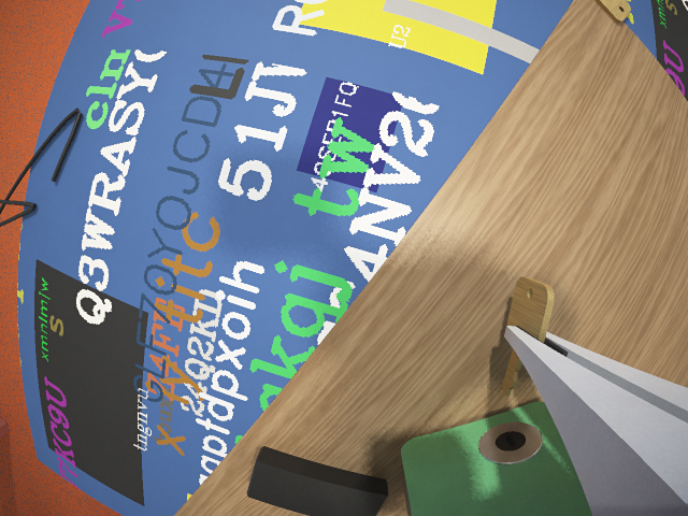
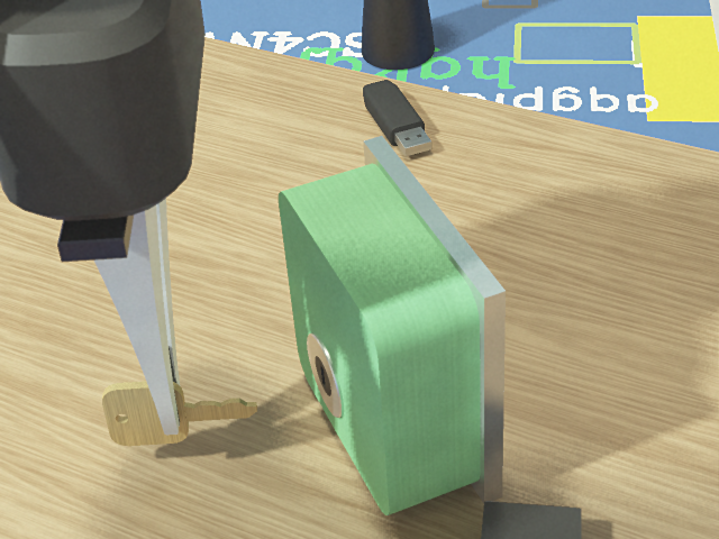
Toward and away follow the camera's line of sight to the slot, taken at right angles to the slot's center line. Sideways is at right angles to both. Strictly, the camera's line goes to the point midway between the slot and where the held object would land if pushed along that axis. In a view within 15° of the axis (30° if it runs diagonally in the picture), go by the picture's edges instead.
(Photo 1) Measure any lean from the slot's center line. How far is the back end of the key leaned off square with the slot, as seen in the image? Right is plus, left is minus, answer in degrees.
19.6°

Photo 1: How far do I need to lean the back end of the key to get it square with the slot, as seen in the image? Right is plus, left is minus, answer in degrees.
-19.6°

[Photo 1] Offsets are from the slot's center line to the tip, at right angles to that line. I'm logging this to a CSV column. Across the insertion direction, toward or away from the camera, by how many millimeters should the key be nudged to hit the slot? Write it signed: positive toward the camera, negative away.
3

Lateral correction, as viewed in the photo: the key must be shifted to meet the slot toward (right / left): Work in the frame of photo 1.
Right

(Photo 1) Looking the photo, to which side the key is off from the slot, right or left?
Left
